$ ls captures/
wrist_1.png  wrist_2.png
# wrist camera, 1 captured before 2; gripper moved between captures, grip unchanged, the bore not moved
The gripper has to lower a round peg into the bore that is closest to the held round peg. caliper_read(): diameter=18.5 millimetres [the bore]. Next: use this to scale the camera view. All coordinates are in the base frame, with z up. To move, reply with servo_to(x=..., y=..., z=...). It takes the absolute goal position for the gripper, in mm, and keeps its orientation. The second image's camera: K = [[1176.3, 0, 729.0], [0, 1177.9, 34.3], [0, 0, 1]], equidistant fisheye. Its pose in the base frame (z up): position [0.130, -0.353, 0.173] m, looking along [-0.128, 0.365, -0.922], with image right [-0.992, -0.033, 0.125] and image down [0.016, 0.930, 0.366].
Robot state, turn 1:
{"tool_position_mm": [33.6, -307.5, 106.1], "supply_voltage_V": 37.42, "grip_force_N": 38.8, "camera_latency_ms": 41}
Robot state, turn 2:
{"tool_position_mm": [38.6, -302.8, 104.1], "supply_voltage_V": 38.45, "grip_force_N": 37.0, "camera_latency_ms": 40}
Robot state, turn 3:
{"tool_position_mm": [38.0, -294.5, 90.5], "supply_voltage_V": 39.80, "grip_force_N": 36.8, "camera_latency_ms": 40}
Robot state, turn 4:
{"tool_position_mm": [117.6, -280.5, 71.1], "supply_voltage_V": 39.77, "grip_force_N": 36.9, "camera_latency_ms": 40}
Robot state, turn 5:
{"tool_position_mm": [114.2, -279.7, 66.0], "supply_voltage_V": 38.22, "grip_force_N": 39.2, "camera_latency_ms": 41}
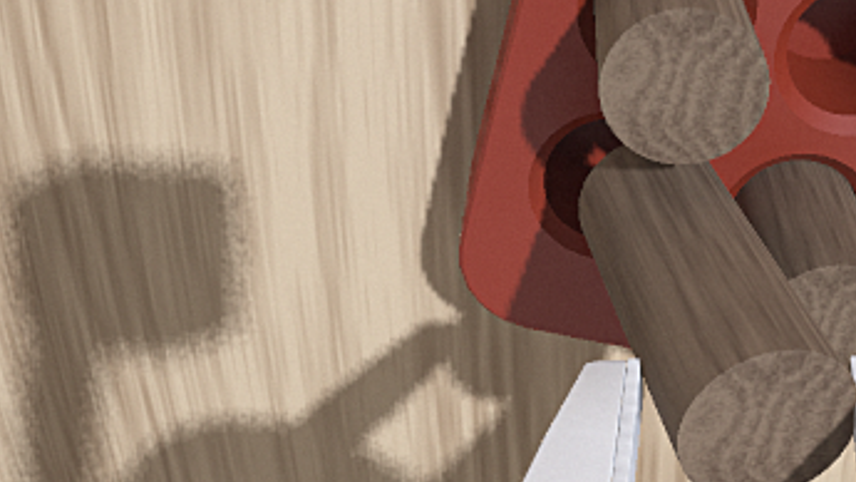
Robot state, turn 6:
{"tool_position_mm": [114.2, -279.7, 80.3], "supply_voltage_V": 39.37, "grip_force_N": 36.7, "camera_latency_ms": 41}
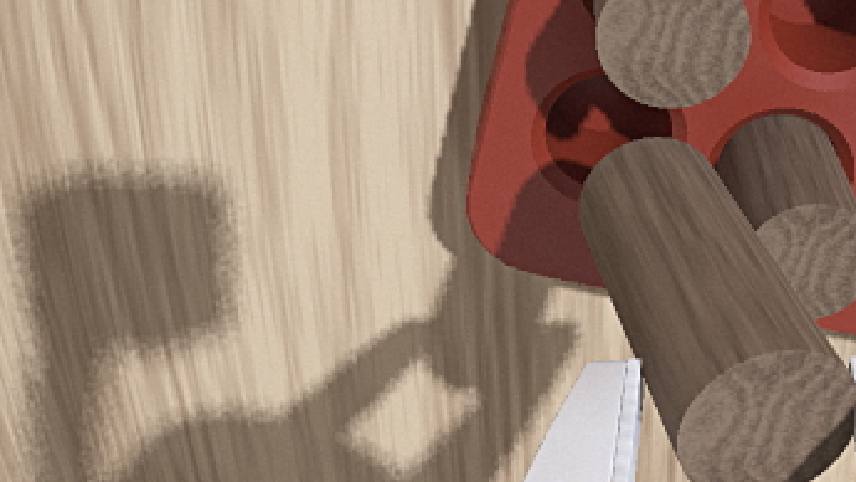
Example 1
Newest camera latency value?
41 ms

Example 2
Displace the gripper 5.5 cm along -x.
servo_to(x=59.2, y=-279.7, z=80.3)
